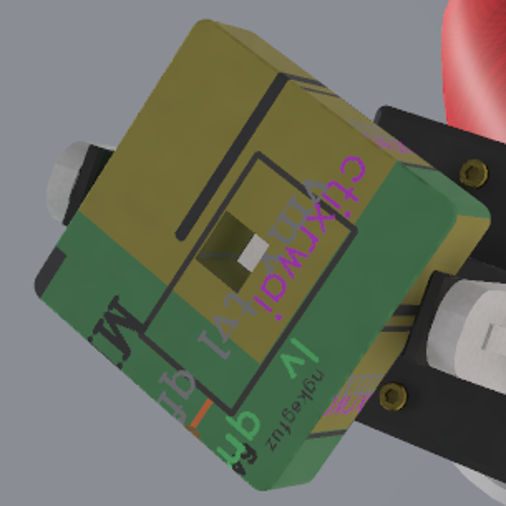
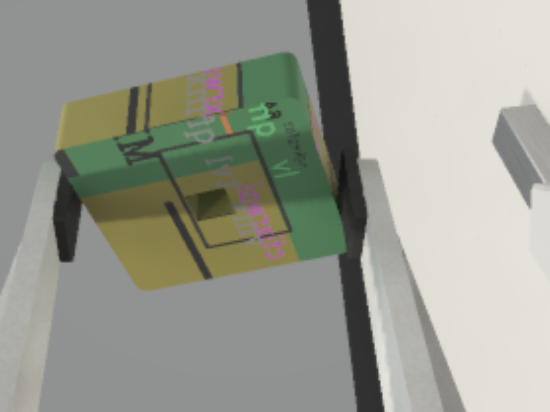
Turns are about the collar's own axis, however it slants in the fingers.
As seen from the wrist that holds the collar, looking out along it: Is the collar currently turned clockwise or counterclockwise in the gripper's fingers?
Counterclockwise
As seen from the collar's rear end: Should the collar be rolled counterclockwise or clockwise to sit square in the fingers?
Clockwise
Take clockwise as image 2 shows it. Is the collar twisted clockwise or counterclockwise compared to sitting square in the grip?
Counterclockwise
